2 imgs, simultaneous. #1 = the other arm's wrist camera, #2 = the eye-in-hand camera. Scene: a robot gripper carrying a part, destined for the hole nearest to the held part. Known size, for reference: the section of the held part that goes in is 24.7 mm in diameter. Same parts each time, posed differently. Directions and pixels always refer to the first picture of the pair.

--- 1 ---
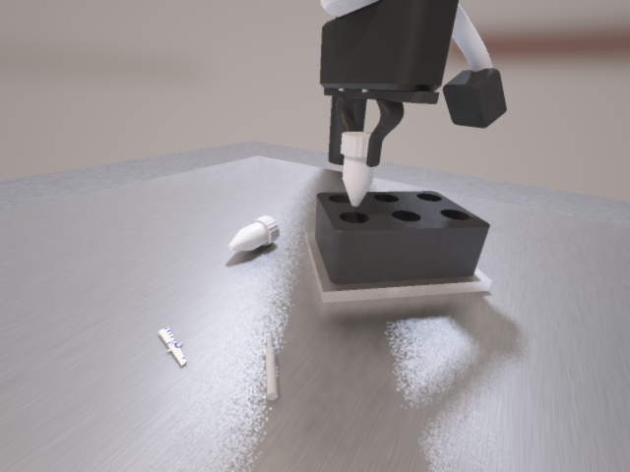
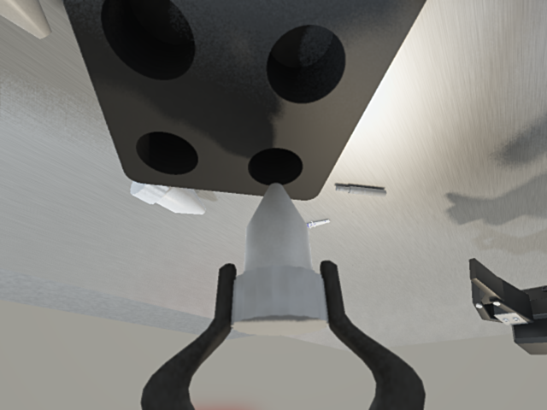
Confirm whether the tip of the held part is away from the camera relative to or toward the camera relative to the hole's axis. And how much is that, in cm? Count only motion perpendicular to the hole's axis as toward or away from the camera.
0.00 cm
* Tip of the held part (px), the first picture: (355, 205)
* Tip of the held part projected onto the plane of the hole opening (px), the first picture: (353, 217)
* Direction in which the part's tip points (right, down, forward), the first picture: [-0.03, 0.90, 0.44]

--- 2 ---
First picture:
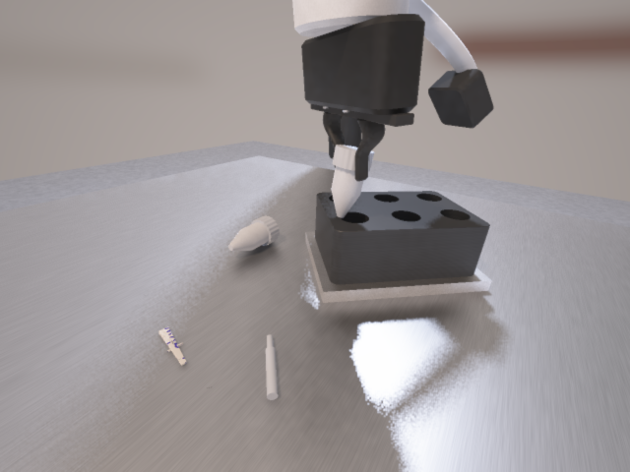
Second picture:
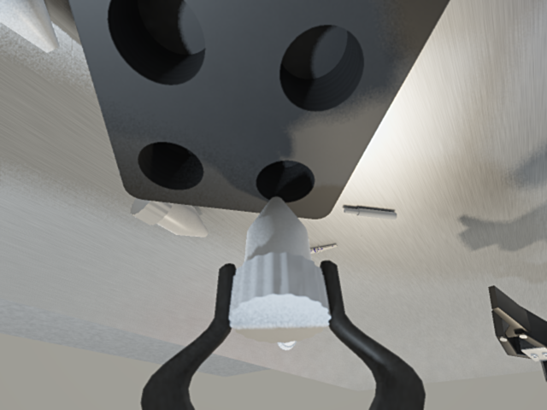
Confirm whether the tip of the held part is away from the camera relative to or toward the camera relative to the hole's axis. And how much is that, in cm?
Toward, 0.20 cm
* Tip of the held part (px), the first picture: (340, 216)
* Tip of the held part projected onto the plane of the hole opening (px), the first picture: (340, 217)
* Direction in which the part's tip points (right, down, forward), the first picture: [-0.17, 0.91, 0.39]

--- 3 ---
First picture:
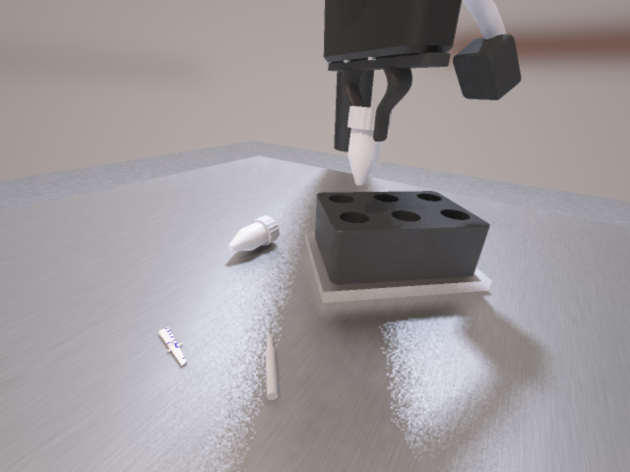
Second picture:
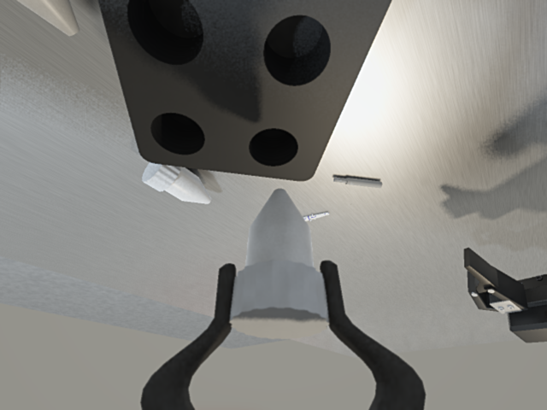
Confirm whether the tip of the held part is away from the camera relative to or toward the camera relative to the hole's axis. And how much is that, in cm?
Toward, 0.22 cm
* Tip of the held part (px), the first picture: (359, 184)
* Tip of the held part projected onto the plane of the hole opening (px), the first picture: (355, 218)
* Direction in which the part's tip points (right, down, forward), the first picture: [-0.09, 0.91, 0.40]

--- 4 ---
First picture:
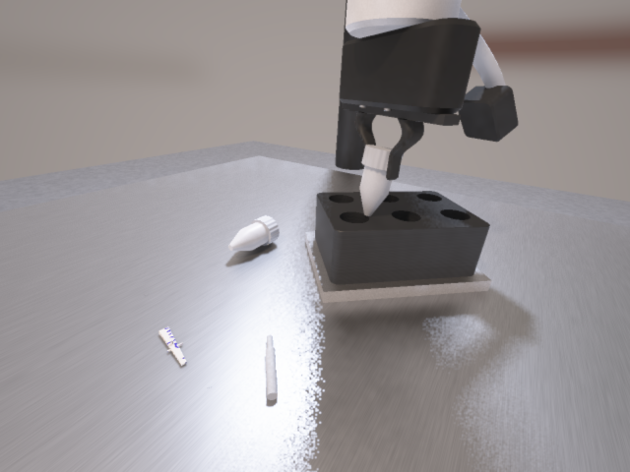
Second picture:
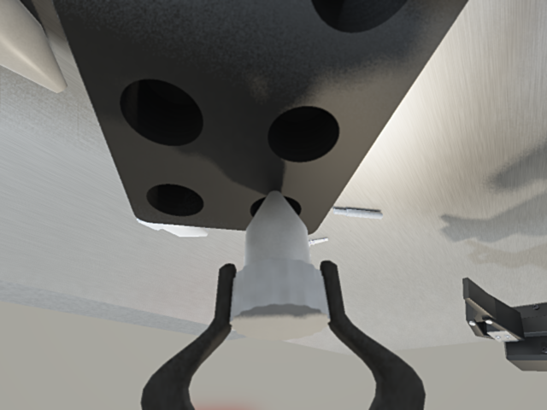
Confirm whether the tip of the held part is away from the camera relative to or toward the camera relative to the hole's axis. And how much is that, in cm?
Away, 0.74 cm
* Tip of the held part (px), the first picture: (367, 214)
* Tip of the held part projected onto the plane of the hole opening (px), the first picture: (367, 215)
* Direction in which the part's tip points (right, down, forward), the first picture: [-0.17, 0.90, 0.40]

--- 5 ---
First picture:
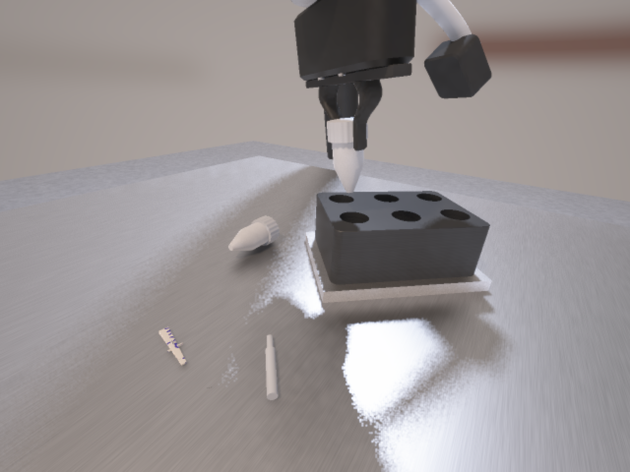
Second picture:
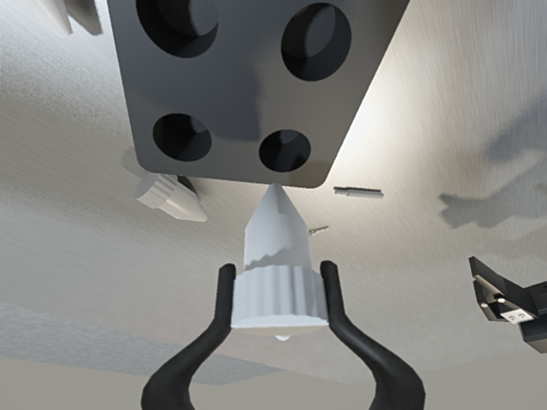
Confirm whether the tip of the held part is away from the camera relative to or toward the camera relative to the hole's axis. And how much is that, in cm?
Away, 0.41 cm
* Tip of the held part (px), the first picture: (349, 191)
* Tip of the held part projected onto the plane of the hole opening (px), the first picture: (347, 214)
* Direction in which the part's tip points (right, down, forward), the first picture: [0.10, 0.89, 0.44]
